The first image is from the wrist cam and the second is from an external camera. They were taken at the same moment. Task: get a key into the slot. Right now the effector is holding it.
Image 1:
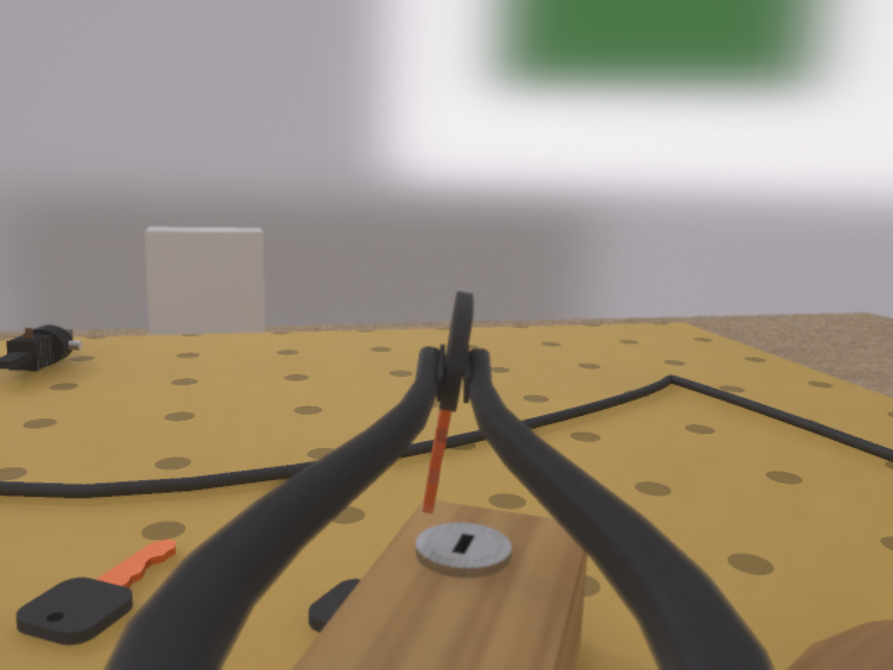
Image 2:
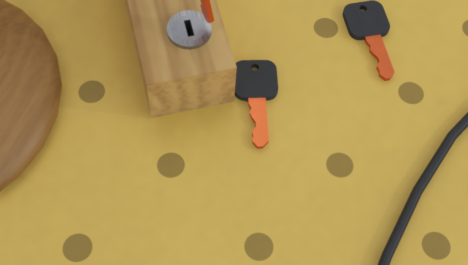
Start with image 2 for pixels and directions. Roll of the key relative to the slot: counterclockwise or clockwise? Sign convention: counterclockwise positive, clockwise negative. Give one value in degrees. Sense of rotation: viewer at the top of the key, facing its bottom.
+15
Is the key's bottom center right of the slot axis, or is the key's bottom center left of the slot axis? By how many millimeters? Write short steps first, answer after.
Bottom at [208, 19], slot at [189, 28]
Gap along the axis ≈ 5.5 mm
Pushed straight in, it lands at [208, 27]
Its miss has a component of 19.4 px right
Scale that way ≈ 2.23 px/mm
Offset = 19.4 / 2.23 = 8.7 mm
=> Right, 8.7 mm
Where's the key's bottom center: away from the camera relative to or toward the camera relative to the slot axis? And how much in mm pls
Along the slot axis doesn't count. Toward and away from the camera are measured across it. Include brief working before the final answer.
Image 2: bottom at [208, 19], slot at [189, 28]
Image 1: bottom at [427, 510], slot at [463, 543]
Let g be the gap along the axis, d the offset away from image 2's camera, and s the offset to the right in image 2
s ≈ 8.7 mm
In image 2 it looks 3.4 mm out along the axis: 0.59 g + 0.8 d - 0.02 s = 3.4
In image 1 it looks 6.5 mm out along the axis: 0.89 g - 0.41 d + 0.2 s = 6.5
Solving: g = 5.5 mm, d = 0.4 mm
=> Away, 0.4 mm
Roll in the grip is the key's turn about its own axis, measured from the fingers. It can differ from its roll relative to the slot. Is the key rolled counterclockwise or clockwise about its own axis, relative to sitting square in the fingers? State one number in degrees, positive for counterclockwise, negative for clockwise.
0
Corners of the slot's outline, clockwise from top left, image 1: [462, 533], [475, 535], [464, 554], [451, 552]
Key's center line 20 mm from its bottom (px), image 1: [442, 425]
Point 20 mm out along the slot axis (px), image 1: [467, 454]
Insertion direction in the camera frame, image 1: [-0.03, 0.98, 0.22]
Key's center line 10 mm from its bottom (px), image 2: [205, 5]
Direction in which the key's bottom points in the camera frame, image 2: [0.11, 0.47, 0.88]
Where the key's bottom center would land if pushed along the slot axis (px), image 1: [426, 534]
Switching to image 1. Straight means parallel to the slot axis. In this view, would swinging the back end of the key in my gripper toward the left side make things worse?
No
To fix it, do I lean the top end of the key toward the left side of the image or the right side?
Left side
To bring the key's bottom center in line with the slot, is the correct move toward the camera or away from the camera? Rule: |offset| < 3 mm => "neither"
Toward
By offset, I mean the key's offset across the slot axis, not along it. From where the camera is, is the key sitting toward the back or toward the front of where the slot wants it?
back
